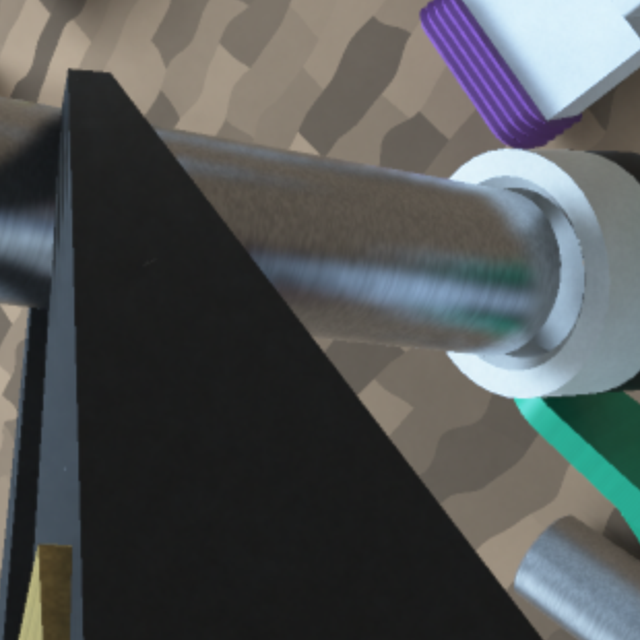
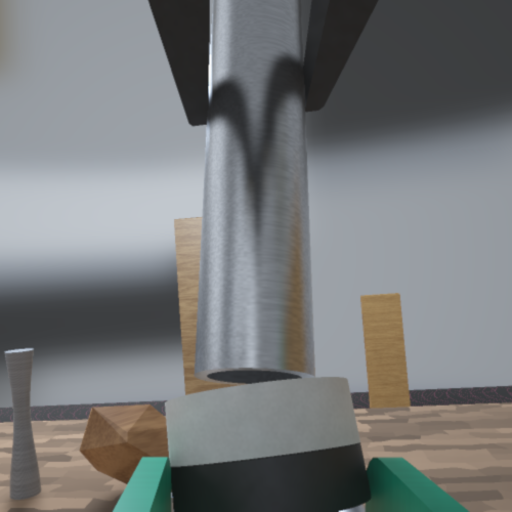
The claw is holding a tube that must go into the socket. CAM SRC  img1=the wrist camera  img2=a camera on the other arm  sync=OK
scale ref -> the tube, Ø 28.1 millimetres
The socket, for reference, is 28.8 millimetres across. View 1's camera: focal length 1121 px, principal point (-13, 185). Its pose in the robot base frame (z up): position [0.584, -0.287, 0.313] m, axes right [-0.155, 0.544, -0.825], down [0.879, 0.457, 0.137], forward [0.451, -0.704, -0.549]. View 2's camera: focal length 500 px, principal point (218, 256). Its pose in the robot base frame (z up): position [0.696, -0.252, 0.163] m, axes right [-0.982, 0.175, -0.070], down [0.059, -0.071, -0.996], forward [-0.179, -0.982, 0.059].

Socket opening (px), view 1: (505, 272)
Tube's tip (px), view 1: (489, 271)
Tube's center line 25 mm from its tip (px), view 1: (372, 255)
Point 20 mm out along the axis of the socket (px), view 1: (407, 275)
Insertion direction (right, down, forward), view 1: [0.95, 0.00, 0.32]
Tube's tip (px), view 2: (254, 377)
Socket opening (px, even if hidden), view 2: (255, 392)
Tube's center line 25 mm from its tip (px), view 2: (254, 276)
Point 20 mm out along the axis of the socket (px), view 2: (244, 308)
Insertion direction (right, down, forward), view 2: [0.12, 0.93, -0.35]
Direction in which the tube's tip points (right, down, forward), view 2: [-0.03, 0.93, -0.37]
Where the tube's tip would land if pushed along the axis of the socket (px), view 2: (256, 392)
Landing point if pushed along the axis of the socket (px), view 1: (505, 271)

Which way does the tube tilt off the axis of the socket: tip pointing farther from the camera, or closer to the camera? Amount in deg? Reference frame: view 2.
1.9° closer

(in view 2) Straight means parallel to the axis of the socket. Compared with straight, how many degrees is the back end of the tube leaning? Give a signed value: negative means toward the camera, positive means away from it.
+1.9°

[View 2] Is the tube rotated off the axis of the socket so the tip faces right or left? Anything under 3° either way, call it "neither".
Left

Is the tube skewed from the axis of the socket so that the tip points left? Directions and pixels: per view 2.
Yes

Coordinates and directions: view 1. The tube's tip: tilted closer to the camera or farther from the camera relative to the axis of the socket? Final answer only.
Farther

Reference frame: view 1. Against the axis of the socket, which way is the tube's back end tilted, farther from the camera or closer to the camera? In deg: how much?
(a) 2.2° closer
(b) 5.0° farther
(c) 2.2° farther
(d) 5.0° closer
d
